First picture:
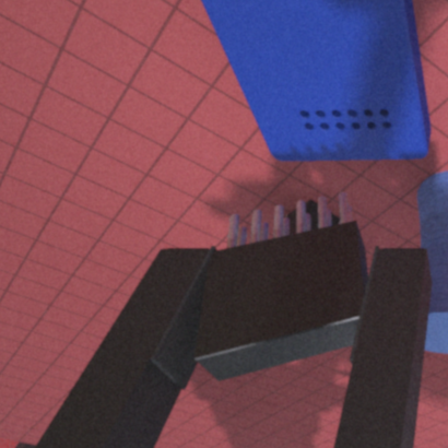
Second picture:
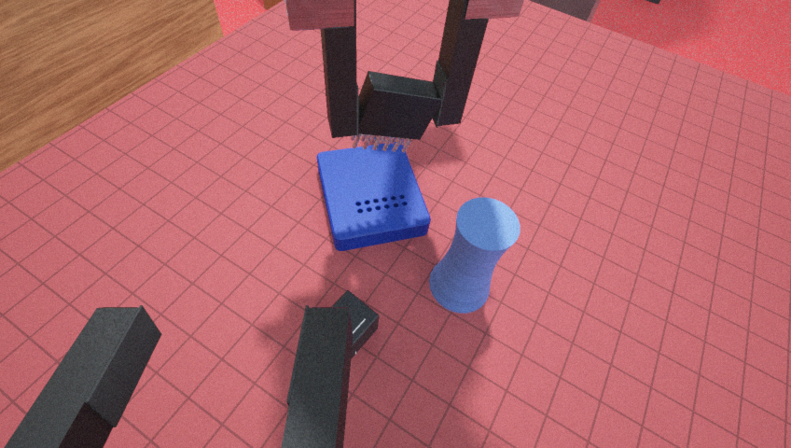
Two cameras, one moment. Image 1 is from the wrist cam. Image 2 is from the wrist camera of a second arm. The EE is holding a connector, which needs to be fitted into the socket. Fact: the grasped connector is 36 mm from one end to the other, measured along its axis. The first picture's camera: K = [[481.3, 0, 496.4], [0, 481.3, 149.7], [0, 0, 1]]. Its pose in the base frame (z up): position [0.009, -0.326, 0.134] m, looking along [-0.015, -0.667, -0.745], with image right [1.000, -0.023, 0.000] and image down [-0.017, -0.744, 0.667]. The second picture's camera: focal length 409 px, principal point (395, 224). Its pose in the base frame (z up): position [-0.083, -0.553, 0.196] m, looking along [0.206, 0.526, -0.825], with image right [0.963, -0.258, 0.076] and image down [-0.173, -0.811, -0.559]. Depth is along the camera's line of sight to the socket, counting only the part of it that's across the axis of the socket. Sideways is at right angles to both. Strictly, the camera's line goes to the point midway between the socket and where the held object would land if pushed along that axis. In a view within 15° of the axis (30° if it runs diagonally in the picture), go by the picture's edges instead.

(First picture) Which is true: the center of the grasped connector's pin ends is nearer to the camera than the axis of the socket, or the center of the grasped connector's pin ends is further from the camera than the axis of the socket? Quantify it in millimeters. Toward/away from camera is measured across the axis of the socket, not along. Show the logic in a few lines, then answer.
The first picture: leading end at (293, 211), socket at (346, 120)
The second picture: leading end at (378, 145), socket at (381, 203)
Let g be the gap along the axis, d the offset away from the first picture's camera, and s the offset to the right in the first picture
s ≈ -4.2 mm
In the first picture it looks 26.1 mm out along the axis: 0.66 g + 0.75 d + 0.01 s = 26.1
In the second picture it looks 27.7 mm out along the axis: 0.6 g - 0.78 d - 0.16 s = 27.7
Solving: g = 42.1 mm, d = -2.2 mm
Final answer: Nearer, 2.2 mm
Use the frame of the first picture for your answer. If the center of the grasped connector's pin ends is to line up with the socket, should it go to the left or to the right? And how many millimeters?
Right, 4.2 mm
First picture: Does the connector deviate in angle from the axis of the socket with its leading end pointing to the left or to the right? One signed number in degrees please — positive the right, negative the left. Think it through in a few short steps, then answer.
Leading end at (293, 211)
30 mm back along its center line: (291, 321)
If it were straight, that would be at (246, 323)
The difference has a component of 41.4 px to the right
At about 5.12 px/mm, that's 41.4 / 5.12 = 8.1 mm
Its tail end leans asin(8.1 / 30) = 16° that way, so its leading end points to the left
Final answer: -16
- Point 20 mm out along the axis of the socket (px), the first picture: (329, 163)
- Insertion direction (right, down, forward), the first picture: [0.00, -0.67, 0.74]
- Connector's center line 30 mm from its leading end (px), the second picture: (401, 96)
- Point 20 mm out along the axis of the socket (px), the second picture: (383, 180)
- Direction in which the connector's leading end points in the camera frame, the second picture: [-0.35, 0.54, 0.77]
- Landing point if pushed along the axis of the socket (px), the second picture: (375, 198)
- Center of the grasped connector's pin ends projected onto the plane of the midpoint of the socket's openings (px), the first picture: (335, 110)
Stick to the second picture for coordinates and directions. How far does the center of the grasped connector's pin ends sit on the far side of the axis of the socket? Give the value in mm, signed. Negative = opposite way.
3.1
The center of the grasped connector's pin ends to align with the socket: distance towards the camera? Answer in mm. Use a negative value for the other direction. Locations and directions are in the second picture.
3.1
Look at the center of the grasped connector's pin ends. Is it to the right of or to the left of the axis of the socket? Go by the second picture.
Left
